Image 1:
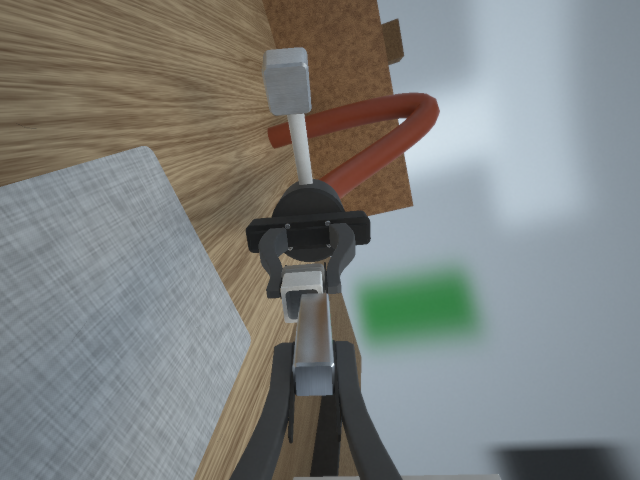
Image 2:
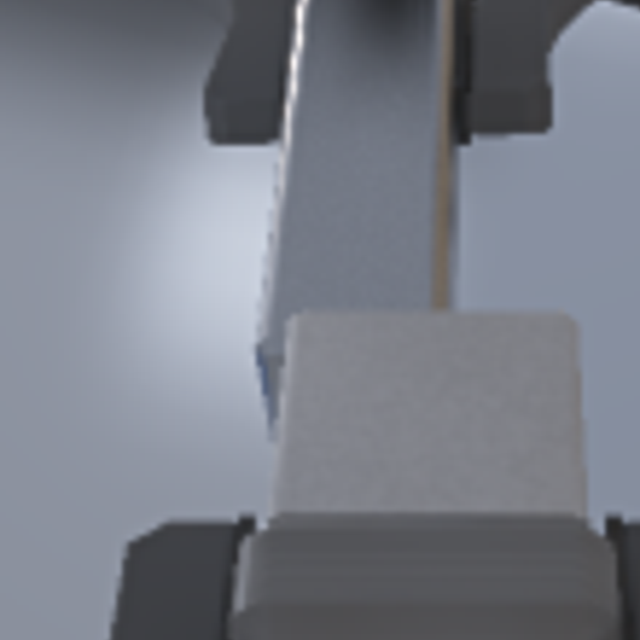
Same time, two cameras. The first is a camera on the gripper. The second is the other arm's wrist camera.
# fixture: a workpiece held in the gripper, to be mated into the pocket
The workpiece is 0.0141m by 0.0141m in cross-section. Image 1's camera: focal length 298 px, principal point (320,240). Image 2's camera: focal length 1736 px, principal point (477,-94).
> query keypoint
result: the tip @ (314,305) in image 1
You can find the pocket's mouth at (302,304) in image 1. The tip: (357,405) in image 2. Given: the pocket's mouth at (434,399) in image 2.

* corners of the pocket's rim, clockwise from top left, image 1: (284,291), (317,288), (320,317), (288,319)
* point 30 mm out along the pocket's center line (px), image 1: (299,343)
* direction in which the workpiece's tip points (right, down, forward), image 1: [-0.01, -0.31, 0.95]
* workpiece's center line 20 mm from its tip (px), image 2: (370,205)
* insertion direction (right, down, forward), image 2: [0.00, 0.60, -0.80]
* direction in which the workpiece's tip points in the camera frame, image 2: [0.00, 0.60, -0.80]
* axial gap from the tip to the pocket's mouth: 0.2 mm
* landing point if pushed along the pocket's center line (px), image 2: (356,406)
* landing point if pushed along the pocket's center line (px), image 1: (314,305)
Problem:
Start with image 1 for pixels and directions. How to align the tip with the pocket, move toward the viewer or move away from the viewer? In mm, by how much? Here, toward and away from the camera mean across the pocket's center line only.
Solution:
0.1 mm toward
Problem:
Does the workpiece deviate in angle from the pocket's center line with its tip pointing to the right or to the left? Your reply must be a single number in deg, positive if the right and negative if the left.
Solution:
0
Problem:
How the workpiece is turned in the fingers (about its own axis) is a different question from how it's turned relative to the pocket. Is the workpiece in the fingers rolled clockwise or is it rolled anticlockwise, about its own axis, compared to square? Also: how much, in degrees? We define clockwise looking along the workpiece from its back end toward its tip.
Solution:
0°
